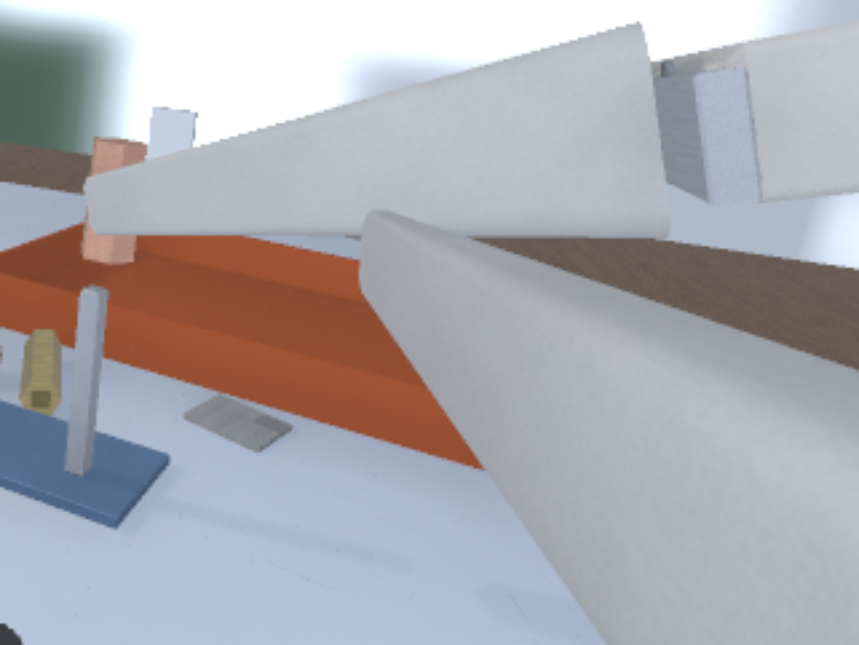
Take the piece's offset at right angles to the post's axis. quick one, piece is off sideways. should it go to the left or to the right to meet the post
to the left
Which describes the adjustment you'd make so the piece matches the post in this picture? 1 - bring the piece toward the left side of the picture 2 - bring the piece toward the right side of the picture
1
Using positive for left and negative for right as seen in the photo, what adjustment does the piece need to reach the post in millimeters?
+2.6 mm
